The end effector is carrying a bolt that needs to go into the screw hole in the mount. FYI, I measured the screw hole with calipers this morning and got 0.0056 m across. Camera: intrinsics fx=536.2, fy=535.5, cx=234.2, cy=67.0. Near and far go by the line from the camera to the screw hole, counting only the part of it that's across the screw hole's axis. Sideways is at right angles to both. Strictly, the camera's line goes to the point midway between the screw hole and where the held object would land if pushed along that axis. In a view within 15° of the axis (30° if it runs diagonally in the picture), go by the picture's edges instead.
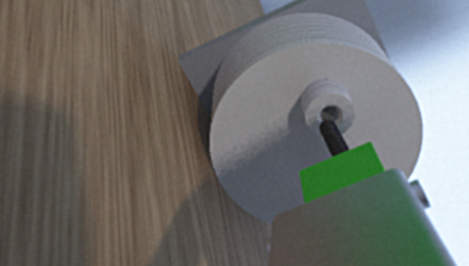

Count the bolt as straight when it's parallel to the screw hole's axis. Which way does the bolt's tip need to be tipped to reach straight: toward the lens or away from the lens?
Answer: Away from the lens, by 4°.
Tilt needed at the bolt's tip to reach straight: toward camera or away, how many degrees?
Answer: Away, 4°
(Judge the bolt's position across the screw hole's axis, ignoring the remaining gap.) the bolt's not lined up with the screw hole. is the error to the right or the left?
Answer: to the left
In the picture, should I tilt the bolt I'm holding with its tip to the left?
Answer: No
